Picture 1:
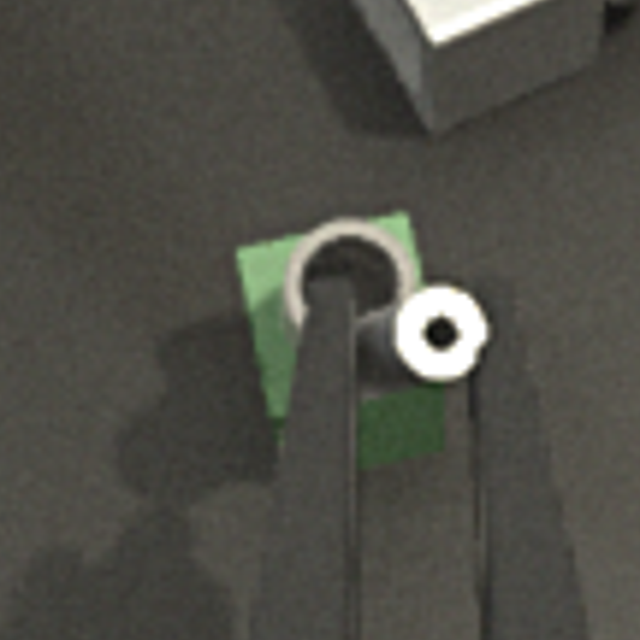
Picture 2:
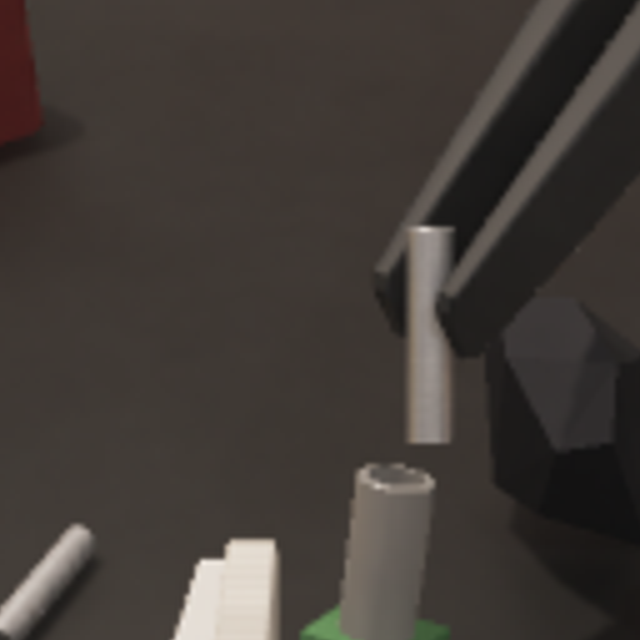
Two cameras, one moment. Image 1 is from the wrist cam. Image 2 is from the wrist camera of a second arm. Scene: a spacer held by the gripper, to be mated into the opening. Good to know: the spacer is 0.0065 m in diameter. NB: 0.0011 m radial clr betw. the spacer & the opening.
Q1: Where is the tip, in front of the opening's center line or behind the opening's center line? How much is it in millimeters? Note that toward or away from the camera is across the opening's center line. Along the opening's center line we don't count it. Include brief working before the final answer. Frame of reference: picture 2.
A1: Tip at (429, 440), opening at (396, 476)
Gap along the axis ≈ 4.2 mm
Pushed straight in, it lands at (425, 468)
Its miss has a component of 12.0 px away from the viewer
Scale that way ≈ 2.02 px/mm
Offset = 12.0 / 2.02 = 5.9 mm
Answer: 5.9 mm behind
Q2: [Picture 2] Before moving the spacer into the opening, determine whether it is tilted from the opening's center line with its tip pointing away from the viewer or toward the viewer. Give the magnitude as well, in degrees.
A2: 6° toward
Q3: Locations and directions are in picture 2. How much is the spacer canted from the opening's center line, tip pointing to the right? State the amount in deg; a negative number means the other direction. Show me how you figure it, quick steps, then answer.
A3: Tip at (429, 440)
30 mm back along its center line: (430, 231)
If it were straight, that would be at (457, 234)
The difference has a component of 27.4 px to the left
At about 7.09 px/mm, that's 27.4 / 7.09 = 3.9 mm
Its back end leans asin(3.9 / 30) = 7° that way, so its tip points to the right
Answer: 7
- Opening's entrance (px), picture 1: (350, 285)
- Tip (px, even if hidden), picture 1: (353, 364)
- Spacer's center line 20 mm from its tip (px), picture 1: (408, 345)
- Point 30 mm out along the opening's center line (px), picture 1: (365, 236)
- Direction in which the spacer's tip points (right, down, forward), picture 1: [-0.22, 0.08, 0.97]
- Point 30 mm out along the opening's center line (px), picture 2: (424, 268)
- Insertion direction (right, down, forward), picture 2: [-0.11, 0.94, 0.32]
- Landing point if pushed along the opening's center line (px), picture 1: (351, 368)
